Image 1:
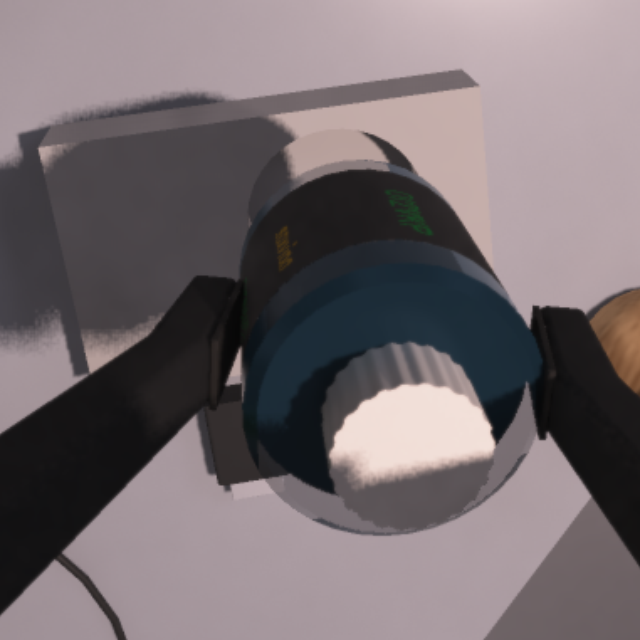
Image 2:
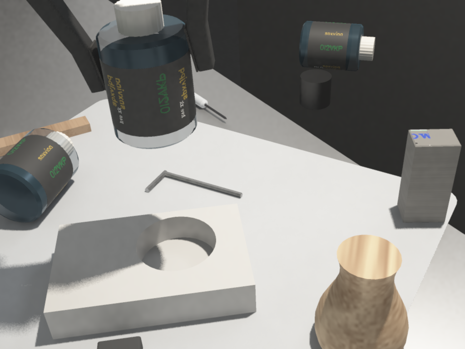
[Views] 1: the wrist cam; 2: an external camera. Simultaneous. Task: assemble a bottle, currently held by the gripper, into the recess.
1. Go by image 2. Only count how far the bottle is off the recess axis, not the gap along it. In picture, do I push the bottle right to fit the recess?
Yes
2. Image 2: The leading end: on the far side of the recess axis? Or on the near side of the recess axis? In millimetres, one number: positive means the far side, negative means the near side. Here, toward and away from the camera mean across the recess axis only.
+14.8
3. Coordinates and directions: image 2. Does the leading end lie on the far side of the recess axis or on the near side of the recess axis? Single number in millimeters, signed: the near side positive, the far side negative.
-14.8
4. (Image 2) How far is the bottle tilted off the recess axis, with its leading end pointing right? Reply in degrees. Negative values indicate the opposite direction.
+0.3
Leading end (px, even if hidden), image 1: (354, 266)
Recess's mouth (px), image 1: (338, 216)
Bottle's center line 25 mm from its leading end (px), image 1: (370, 320)
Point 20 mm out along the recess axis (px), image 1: (346, 243)
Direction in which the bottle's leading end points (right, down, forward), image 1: [-0.14, -0.31, 0.94]
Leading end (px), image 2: (156, 129)
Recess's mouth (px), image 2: (176, 242)
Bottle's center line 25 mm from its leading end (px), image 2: (150, 86)
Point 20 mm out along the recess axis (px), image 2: (172, 216)
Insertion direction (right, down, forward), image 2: [0.05, 0.81, 0.58]
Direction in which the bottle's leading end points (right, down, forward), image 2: [0.05, 0.82, 0.57]
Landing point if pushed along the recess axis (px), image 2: (171, 226)
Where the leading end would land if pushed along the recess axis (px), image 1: (322, 164)
